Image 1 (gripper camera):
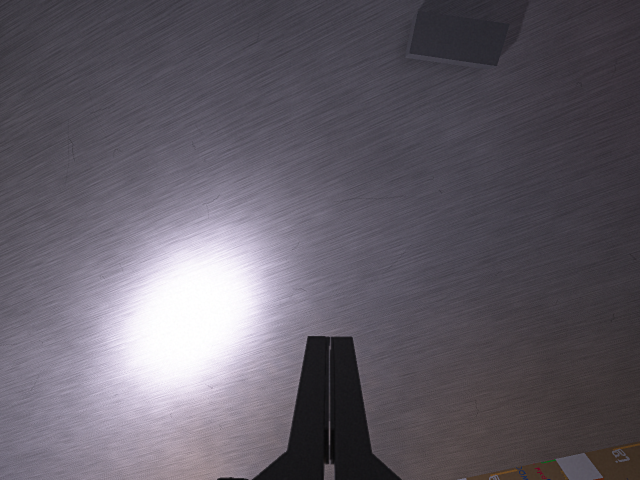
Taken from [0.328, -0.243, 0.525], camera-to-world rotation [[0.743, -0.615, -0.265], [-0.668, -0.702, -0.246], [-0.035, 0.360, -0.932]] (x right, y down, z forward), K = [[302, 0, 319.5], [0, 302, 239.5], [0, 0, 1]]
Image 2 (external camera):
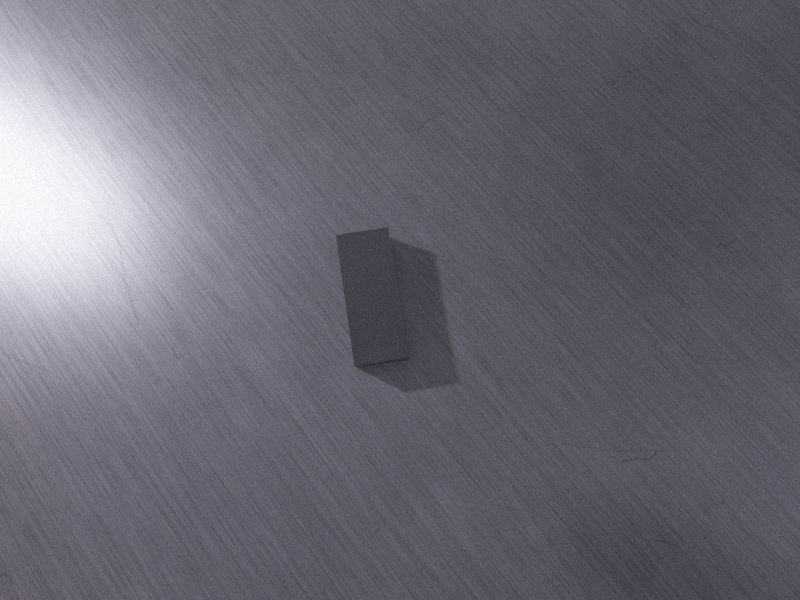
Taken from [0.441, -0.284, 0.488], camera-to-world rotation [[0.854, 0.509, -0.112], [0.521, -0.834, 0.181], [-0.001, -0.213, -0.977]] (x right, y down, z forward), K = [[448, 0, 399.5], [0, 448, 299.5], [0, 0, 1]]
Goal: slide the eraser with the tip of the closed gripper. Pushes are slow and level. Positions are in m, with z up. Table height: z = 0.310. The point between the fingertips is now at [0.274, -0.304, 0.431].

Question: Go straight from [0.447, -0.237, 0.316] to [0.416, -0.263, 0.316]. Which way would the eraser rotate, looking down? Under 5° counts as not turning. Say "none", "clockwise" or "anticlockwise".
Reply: clockwise
